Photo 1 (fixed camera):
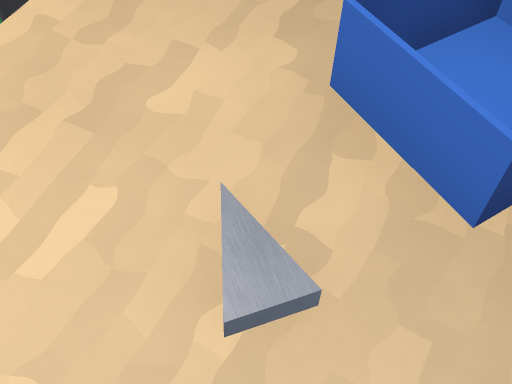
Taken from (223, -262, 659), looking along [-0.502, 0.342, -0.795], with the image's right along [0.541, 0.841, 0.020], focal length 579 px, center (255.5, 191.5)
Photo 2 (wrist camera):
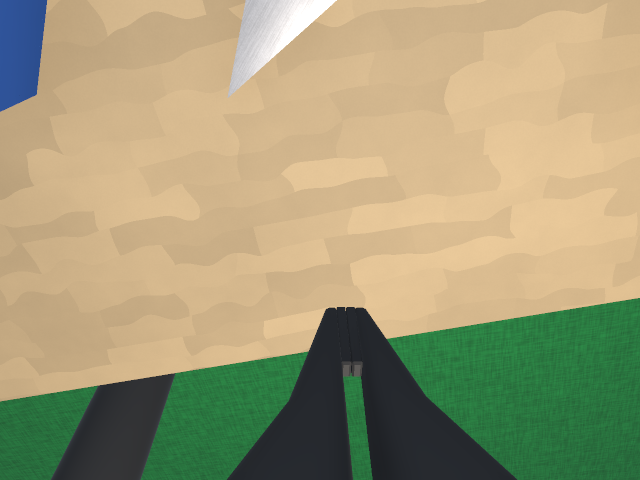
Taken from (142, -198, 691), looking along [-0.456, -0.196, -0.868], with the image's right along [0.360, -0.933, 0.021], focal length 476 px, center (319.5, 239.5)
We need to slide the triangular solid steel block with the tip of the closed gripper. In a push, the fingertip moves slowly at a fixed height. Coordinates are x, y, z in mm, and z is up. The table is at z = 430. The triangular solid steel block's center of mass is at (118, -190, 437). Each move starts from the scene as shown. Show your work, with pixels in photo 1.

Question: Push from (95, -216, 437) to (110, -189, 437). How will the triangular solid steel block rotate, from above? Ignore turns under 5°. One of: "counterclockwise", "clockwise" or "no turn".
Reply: Center of mass: (253, 268)
Path: (176, 256) to (244, 254)
Looking along the push, its line passes 8 mm left of the center of mass.
Pushing on the left turns it clockwise.
Answer: clockwise

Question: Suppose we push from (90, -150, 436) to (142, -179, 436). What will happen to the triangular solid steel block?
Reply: Center of mass: (253, 268)
Path: (290, 188) to (305, 300)
Looking along the push, its line passes 21 mm left of the center of mass.
Pushing on the left turns it clockwise.
Answer: It slides, and turns clockwise by about 20° (seen from above).

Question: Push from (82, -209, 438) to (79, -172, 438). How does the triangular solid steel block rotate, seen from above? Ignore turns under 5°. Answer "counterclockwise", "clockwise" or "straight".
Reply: Center of mass: (253, 268)
Path: (175, 229) to (240, 190)
Looking along the push, its line passes 38 mm left of the center of mass.
Pushing on the left turns it clockwise.
Answer: clockwise

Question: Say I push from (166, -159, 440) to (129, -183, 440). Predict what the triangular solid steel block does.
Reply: Center of mass: (253, 268)
Path: (380, 315) to (280, 275)
The line of the push goes through the center of mass.
That leaves almost no lever to turn it.
Answer: It slides along with almost no turn.
